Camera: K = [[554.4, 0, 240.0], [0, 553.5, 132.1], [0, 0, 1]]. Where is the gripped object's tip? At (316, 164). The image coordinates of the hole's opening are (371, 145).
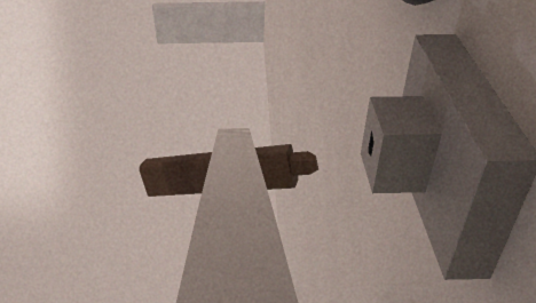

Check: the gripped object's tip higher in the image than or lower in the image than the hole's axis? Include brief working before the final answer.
Leading end at (316, 164), hole at (371, 145)
Gap along the axis ≈ 12.1 mm
Pushed straight in, it lands at (372, 162)
Its miss has a component of 17.8 px toward the bottom of the picture
Scale that way ≈ 4.57 px/mm
Offset = 17.8 / 4.57 = 3.9 mm
Answer: lower
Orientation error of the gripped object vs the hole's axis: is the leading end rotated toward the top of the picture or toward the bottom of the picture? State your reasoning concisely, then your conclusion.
Leading end at (316, 164)
30 mm back along its center line: (192, 174)
If it were straight, that would be at (178, 166)
The difference has a component of 8.7 px toward the bottom of the picture
At about 4.41 px/mm, that's 8.7 / 4.41 = 2.0 mm
Its back end leans asin(2.0 / 30) = 4° that way, so its leading end points toward the top of the picture
Answer: up
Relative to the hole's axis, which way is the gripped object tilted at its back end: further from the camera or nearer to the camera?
further
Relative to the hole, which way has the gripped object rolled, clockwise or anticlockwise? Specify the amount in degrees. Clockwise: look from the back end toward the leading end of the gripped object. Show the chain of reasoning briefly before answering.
Across its leading end, its midline runs from (315, 156) to (318, 171)
Matched to the hole, that would run from (315, 158) to (318, 169)
So it's rolled about 15° anticlockwise
Answer: anticlockwise, 15°
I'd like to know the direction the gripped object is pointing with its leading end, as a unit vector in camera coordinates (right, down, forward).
[0.93, -0.10, -0.35]
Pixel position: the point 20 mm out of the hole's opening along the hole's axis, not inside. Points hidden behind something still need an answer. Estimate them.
(279, 146)
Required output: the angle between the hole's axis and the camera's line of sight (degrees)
76°
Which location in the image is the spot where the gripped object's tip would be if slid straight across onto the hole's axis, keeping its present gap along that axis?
(316, 146)
